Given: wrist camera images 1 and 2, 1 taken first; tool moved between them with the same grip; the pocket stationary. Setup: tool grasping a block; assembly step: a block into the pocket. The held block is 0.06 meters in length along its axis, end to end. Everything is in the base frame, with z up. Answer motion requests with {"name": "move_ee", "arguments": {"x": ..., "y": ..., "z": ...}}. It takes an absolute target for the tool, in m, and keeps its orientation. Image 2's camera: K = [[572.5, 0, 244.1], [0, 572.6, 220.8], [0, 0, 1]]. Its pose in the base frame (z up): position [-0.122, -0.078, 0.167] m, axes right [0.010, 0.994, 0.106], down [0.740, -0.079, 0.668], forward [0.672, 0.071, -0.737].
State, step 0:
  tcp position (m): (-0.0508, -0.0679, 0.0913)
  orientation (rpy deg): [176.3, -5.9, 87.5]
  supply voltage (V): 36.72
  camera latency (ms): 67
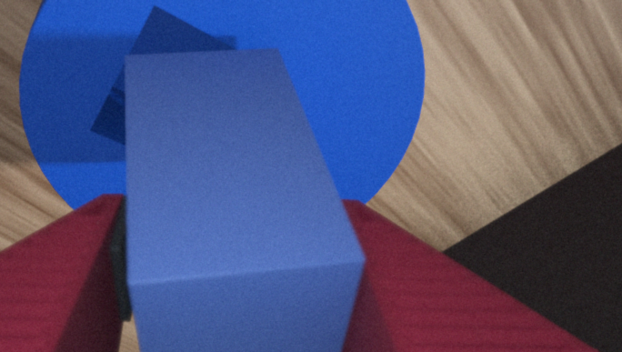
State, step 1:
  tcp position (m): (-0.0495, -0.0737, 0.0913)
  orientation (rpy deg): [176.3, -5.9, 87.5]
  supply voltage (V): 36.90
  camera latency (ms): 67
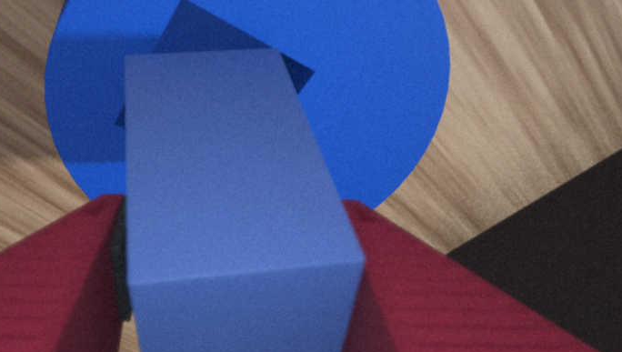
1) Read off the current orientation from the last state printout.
[176.3, -5.9, 87.5]

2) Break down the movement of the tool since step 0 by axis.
(0.0013, -0.0058, 0.0000)

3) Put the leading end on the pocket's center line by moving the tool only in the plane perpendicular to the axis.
{"name": "move_ee", "arguments": {"x": -0.0508, "y": -0.0713, "z": 0.0913}}
